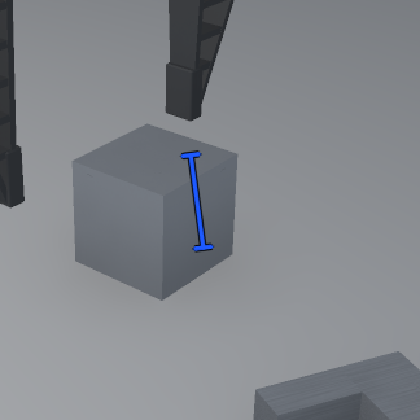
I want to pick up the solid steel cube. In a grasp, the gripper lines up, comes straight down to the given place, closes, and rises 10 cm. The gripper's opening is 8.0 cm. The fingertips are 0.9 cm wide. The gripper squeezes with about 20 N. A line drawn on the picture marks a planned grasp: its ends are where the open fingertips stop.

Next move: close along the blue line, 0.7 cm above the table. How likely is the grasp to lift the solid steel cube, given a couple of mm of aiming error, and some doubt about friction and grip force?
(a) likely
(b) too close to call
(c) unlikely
c
